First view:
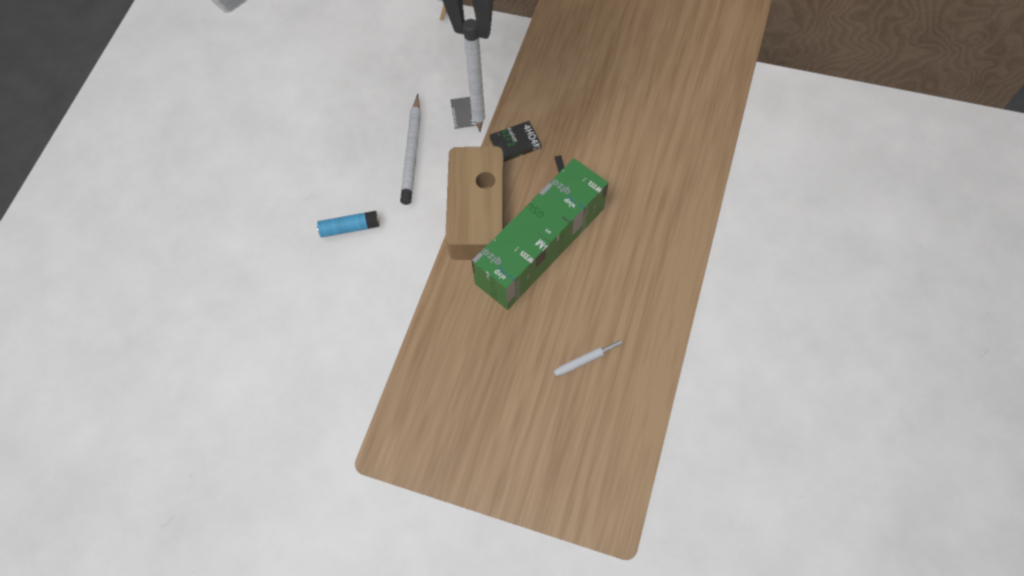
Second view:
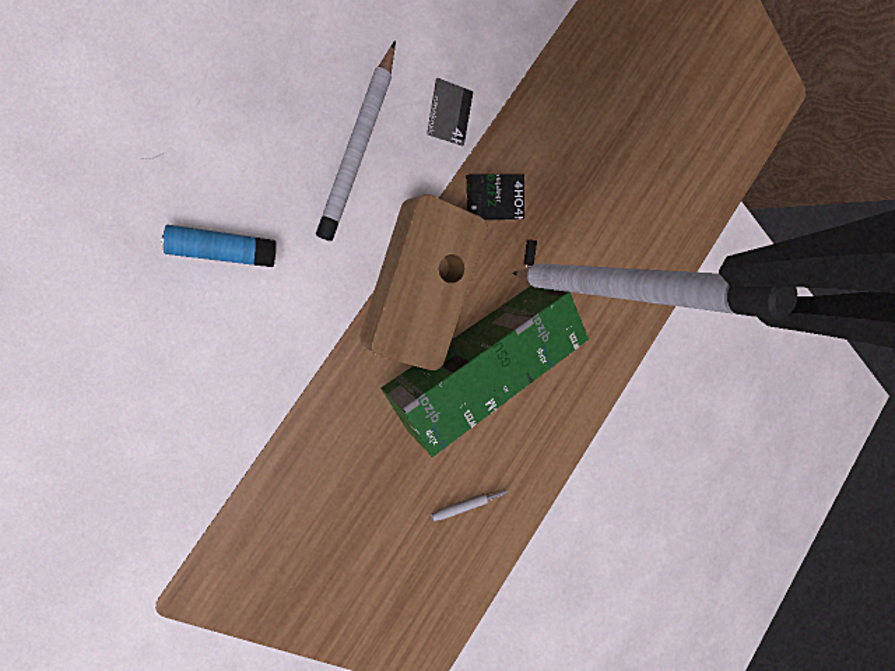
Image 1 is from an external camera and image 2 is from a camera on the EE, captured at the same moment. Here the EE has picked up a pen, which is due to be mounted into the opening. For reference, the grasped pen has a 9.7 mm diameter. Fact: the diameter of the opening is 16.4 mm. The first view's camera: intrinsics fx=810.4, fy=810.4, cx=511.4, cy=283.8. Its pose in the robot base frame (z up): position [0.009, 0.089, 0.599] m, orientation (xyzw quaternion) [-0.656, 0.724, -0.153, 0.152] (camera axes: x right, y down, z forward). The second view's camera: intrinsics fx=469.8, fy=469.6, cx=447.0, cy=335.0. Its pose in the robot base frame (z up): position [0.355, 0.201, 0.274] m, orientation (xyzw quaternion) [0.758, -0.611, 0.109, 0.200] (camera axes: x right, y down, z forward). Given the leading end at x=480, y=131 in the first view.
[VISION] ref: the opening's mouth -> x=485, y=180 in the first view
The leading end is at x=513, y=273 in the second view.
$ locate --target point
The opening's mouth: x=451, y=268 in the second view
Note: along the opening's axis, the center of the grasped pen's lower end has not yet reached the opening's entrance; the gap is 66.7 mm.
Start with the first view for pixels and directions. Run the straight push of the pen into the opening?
Yes. It's lined up and straight, so slide it straight in.
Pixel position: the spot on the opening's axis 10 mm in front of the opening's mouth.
x=484, y=173
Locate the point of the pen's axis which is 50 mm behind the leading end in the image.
x=476, y=89
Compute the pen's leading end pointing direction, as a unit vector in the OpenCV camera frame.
[0.02, 0.42, 0.91]
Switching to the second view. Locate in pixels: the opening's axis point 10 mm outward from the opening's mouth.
x=459, y=269
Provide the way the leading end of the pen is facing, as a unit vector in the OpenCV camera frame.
[-0.41, -0.17, 0.90]
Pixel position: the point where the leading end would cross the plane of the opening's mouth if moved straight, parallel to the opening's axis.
x=450, y=267
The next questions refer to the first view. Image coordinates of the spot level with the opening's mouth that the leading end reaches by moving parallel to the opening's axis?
x=484, y=179
